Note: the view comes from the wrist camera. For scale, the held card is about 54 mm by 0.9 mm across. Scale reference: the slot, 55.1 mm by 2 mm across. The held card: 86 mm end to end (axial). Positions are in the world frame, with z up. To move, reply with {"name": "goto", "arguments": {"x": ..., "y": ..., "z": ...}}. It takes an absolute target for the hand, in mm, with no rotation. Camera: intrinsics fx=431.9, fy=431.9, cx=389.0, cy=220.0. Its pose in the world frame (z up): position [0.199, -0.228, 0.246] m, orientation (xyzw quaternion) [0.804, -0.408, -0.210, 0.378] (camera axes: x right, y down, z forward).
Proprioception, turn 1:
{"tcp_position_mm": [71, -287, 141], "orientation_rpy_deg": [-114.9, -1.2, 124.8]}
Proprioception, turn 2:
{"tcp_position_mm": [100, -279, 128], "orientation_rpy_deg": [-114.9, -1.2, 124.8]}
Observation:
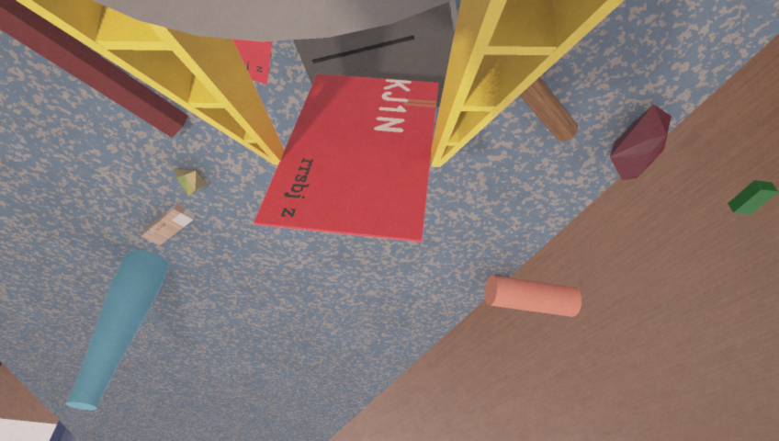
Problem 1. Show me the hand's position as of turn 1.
[71, -287, 141]
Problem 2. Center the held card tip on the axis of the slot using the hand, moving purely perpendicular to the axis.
{"name": "goto", "arguments": {"x": 89, "y": -273, "z": 128}}
